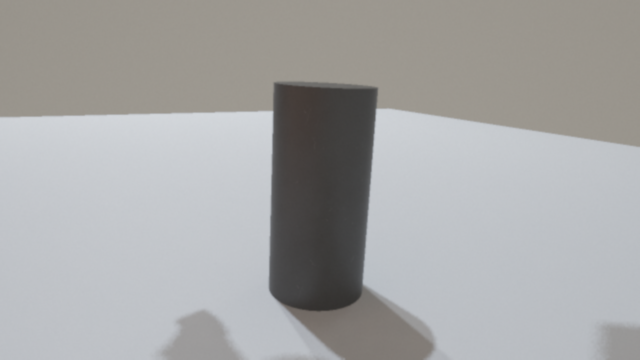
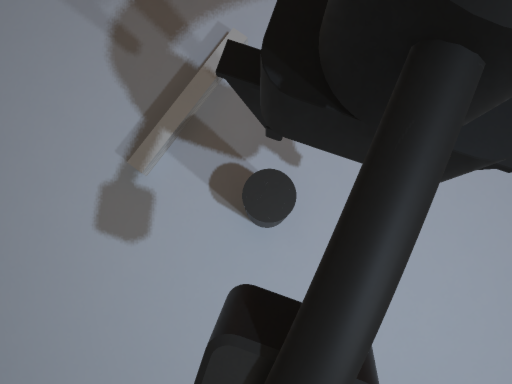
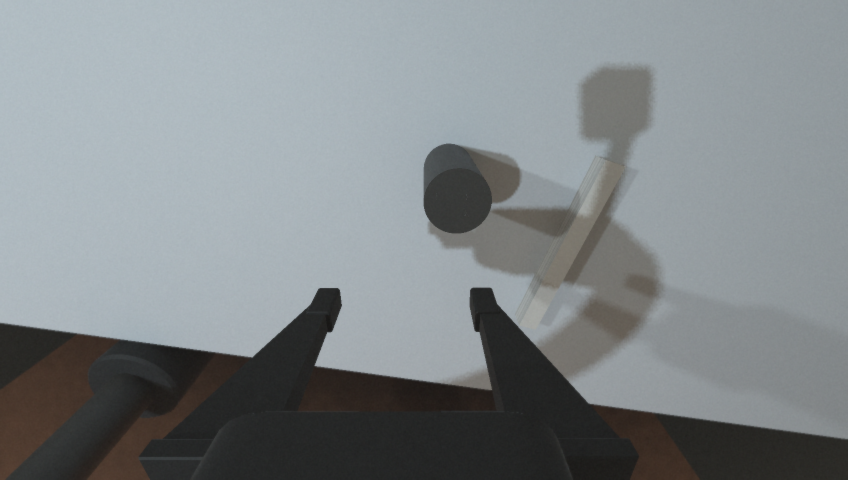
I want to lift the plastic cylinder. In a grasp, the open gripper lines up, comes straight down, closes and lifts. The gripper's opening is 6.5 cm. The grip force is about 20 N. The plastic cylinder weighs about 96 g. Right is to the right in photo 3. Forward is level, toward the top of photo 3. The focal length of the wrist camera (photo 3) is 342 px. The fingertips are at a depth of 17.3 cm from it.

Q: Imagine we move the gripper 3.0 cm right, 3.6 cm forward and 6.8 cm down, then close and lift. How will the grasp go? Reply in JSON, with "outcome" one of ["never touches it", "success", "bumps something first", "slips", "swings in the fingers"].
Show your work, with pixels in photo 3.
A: Open fingertips: (405, 190) and (506, 189)
Their height above the table: 6.3 cm
Way in: clear.
The fingers overlap it by 2.2 cm from their tips.
Width at the pads: 3.9 cm
Once gripped, the pads press on it head-on.
Weight: about 96 g
Center of mass: (452, 182), 0.1 cm horizontally from the middle of where it's gripped
The pads can hold that.
Answer: {"outcome": "success"}

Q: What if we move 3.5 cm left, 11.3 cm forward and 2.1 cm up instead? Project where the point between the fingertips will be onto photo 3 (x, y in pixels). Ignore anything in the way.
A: (281, 32)

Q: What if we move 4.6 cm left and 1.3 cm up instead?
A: (306, 312)

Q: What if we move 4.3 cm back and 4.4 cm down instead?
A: (410, 313)

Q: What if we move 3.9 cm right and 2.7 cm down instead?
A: (475, 270)
